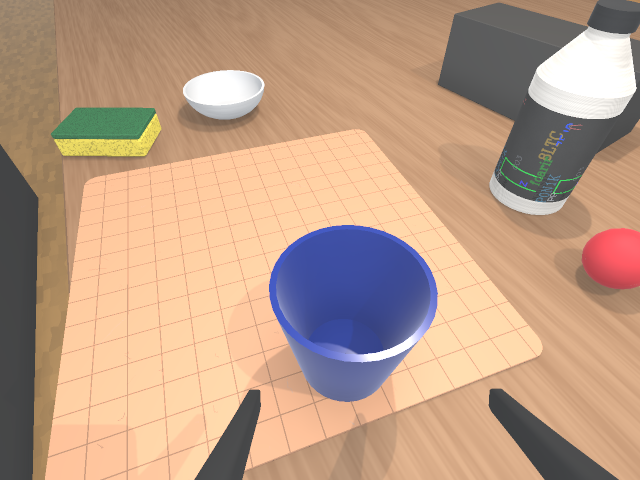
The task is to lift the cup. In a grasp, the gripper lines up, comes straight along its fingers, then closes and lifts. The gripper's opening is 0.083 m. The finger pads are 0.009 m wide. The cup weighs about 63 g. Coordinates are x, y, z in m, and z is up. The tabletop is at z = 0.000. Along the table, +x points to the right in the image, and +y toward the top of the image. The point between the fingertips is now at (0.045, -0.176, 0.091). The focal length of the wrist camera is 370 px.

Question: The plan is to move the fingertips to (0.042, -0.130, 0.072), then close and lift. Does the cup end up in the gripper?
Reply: Yes
